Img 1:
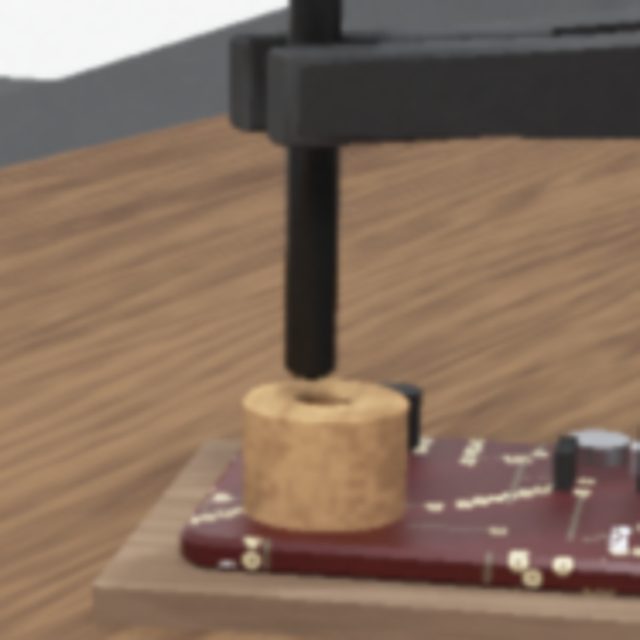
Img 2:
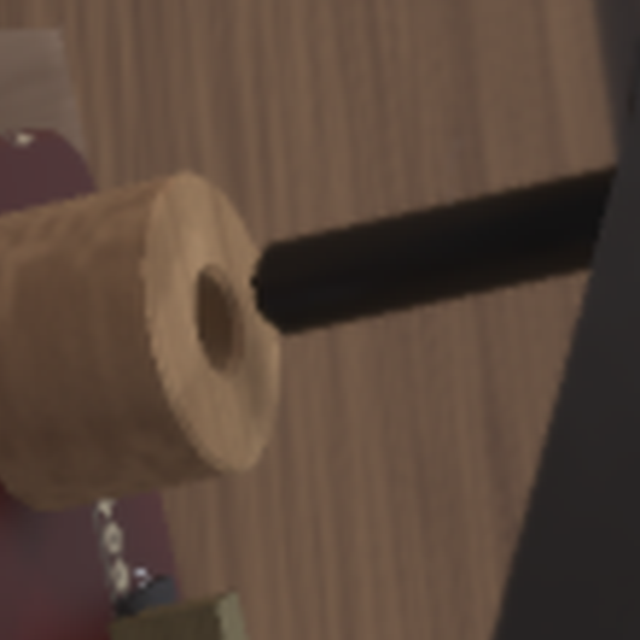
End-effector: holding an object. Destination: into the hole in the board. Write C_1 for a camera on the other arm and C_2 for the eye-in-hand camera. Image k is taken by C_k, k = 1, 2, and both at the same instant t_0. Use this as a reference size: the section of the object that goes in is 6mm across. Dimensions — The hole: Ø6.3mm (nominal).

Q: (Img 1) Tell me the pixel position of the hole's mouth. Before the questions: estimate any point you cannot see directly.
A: x=325, y=398
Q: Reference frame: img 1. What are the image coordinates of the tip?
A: x=310, y=376
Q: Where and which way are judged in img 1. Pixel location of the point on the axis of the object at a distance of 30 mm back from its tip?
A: x=314, y=103
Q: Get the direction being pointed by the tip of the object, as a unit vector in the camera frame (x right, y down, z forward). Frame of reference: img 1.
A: [-0.02, 0.90, 0.43]
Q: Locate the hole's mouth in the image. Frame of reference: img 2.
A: x=219, y=320
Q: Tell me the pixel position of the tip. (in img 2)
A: x=264, y=292
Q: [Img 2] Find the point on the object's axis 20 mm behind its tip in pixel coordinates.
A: x=563, y=226
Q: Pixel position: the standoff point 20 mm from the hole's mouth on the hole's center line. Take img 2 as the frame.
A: x=519, y=254
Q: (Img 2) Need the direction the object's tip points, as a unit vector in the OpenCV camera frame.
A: [-0.96, 0.23, 0.18]
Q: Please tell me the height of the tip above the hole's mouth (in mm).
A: 2.7 mm
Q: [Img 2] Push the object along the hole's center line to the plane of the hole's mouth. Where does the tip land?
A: x=225, y=301
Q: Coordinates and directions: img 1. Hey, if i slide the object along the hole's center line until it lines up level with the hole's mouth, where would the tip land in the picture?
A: x=309, y=399
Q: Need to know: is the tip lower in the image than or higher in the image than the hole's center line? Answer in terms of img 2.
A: Higher
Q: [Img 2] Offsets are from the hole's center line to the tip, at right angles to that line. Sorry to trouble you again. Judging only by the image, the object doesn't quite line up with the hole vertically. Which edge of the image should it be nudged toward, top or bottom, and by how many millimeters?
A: Bottom, 1.1 mm
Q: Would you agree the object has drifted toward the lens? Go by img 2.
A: No
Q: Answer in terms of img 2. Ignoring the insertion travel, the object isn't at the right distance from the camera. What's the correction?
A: Bring it closer to the camera.
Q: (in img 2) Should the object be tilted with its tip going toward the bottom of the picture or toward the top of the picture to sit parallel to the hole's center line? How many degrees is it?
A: 0°
